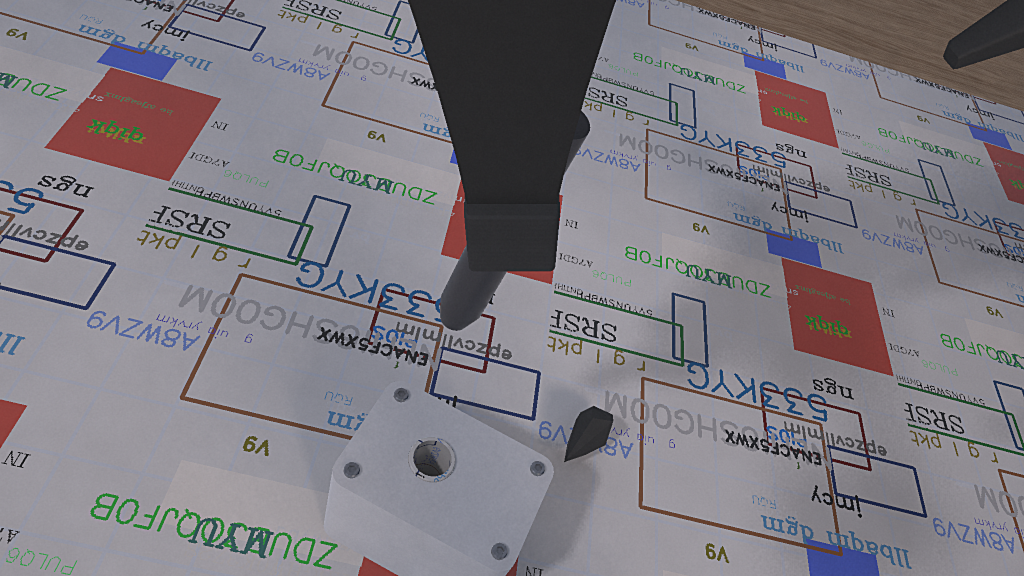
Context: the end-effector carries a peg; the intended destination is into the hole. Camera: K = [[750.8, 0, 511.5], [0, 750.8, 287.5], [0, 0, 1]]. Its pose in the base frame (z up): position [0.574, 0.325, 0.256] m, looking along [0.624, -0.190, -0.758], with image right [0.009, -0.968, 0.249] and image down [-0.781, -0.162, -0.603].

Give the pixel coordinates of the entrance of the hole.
(432, 458)
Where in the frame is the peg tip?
(453, 318)
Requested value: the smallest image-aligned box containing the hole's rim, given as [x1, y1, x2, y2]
[413, 440, 451, 476]
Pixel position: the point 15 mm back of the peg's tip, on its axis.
(471, 285)
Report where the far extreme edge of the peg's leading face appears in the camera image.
(457, 308)
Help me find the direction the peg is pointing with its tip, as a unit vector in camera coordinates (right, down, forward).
[-0.35, 0.57, 0.74]
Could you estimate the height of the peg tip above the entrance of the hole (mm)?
54.2 mm
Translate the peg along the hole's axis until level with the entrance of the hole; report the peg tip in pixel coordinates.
(421, 416)
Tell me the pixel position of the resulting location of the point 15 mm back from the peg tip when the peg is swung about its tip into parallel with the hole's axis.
(465, 283)
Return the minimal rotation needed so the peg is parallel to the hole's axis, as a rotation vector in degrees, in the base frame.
[-6, 1, 0]
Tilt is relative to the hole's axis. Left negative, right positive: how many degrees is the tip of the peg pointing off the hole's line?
-6°
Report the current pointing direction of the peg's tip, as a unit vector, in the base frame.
[0.01, 0.11, -0.99]
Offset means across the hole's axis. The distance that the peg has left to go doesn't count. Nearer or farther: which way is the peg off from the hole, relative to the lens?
Farther
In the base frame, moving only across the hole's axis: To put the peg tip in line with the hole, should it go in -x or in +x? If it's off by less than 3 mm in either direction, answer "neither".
-x
